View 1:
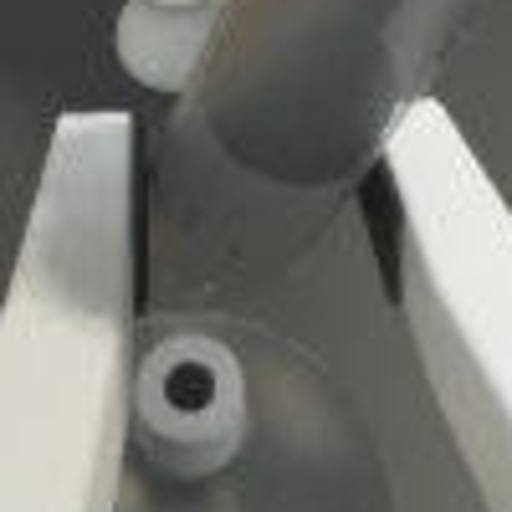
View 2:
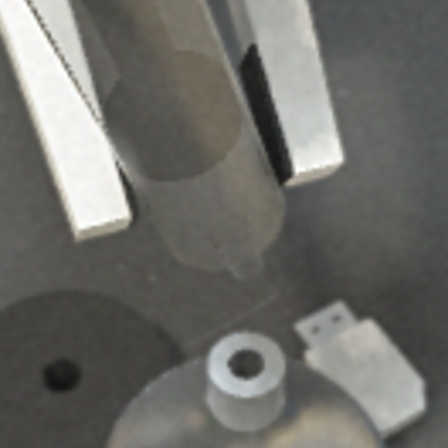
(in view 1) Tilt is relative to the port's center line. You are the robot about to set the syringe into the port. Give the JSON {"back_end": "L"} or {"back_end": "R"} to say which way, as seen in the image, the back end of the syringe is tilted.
{"back_end": "R"}
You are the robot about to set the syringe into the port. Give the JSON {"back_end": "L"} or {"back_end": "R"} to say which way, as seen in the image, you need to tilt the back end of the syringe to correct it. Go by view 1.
{"back_end": "L"}
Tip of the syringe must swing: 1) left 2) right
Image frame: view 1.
2
